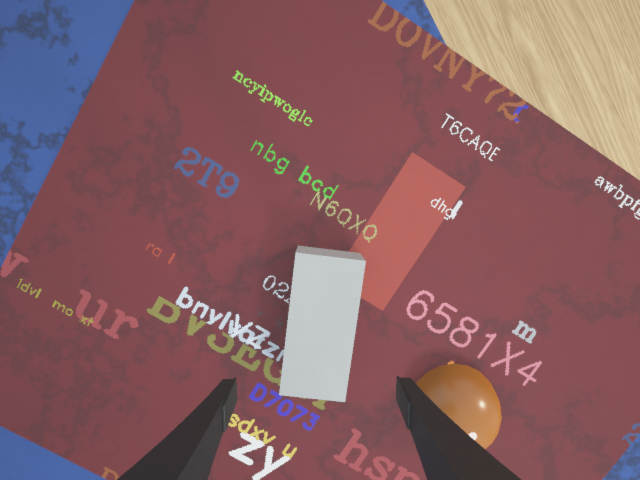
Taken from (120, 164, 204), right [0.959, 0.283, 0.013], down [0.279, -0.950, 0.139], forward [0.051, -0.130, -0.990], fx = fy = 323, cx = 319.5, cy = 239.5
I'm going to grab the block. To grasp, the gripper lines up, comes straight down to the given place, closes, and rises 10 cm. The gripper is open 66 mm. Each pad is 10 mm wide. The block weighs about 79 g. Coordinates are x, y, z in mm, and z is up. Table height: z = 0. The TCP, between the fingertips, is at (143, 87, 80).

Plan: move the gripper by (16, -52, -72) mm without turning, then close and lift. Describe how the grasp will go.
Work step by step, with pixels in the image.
Open fingertips: (267, 399) and (366, 398)
Their height above the table: 7 mm
Way in: clear.
Between the pads: nothing. They close 5 mm to the side of it.
Answer: The fingers miss it, and close on air.

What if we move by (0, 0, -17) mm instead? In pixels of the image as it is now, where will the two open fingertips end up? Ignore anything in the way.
(246, 367) and (387, 365)

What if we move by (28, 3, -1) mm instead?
(304, 399) and (461, 397)

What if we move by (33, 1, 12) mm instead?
(314, 427) and (486, 425)

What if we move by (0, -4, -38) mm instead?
(252, 353) and (375, 352)

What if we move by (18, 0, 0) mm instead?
(279, 400) and (437, 398)
